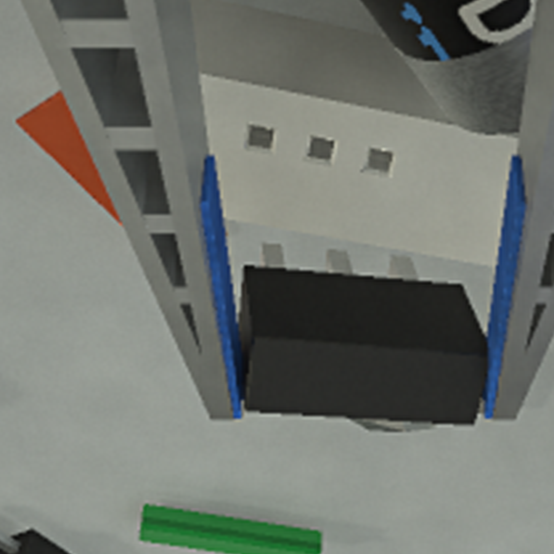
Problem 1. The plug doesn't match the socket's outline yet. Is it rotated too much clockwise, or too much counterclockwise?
It's rotated too much counterclockwise.
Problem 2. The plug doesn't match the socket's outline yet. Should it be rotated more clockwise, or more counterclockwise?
It should be rotated more clockwise.
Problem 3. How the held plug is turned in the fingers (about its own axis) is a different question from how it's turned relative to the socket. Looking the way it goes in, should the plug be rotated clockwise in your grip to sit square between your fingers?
No
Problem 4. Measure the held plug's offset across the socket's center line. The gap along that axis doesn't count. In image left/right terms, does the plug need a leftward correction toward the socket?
Yes
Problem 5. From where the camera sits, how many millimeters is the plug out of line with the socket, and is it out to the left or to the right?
3.2 mm, to the right
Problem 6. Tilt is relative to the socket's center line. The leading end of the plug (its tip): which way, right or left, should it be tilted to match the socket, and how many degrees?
Right, 7°
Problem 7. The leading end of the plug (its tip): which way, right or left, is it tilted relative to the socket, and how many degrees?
Left, 7°
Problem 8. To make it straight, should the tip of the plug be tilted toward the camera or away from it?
The tip should be tilted 18° toward the camera.
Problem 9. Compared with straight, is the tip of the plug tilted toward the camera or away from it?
The tip is tilted 18° away from the camera.
